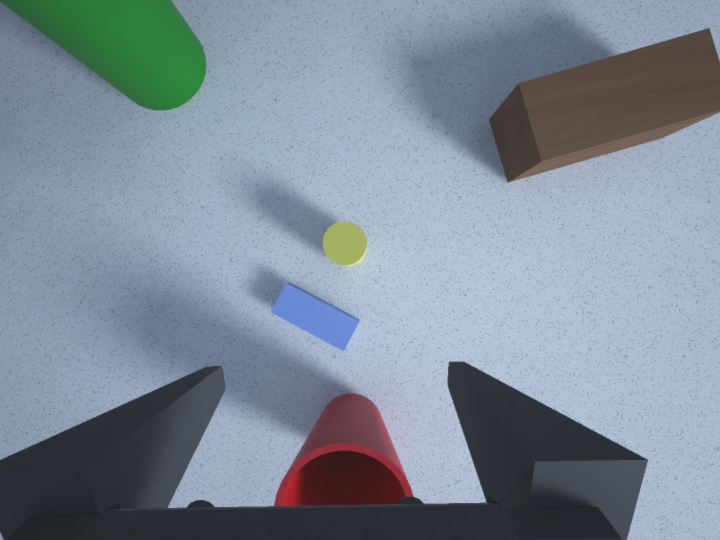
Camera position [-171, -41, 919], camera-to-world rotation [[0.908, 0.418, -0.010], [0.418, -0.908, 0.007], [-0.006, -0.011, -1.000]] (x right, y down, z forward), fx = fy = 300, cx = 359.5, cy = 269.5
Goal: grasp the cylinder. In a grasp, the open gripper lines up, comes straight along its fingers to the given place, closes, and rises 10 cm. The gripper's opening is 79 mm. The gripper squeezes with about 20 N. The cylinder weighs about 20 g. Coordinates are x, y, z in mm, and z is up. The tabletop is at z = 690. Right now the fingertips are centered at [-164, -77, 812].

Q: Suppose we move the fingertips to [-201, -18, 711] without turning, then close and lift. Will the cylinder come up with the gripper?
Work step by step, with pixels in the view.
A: Open fingertips: [279, 226] and [392, 223]
Their height above the table: 21 mm
Way in: clear.
The fingers overlap it by 16 mm from their tips.
Width at the pads: 27 mm
Once gripped, the pads press on it about 10° from head-on.
Weight: about 20 g
Center of mass: [346, 245]
The pads can hold that.
Answer: Yes

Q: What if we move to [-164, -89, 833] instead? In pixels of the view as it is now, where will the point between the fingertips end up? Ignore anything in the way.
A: [312, 435]

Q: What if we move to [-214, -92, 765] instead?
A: [243, 328]

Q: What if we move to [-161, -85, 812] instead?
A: [333, 397]
